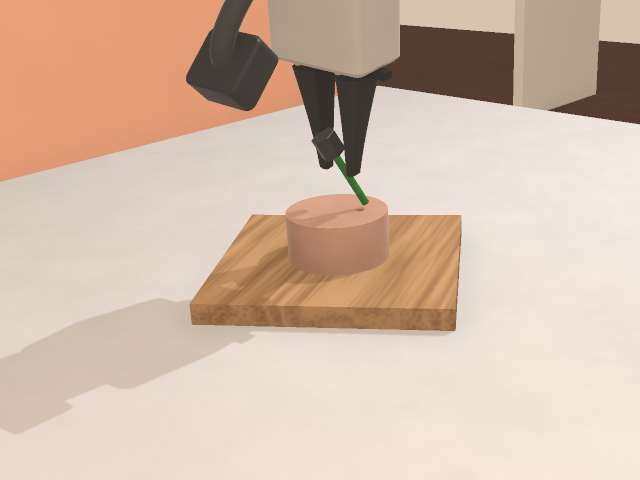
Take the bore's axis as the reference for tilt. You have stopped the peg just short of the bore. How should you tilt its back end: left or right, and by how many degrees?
Right, 26°

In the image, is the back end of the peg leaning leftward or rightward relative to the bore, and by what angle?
Leftward, 26°

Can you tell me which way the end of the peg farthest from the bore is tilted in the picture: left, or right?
Left

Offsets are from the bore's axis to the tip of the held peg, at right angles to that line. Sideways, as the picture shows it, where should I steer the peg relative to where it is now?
Further left

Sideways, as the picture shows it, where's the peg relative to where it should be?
Too far right

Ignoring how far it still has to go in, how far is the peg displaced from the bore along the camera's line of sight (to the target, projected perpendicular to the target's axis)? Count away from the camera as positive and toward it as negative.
+4.8 mm

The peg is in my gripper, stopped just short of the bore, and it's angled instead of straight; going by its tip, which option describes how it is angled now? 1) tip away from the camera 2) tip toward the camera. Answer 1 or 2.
1

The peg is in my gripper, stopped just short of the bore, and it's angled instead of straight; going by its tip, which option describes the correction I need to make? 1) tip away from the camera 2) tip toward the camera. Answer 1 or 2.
2
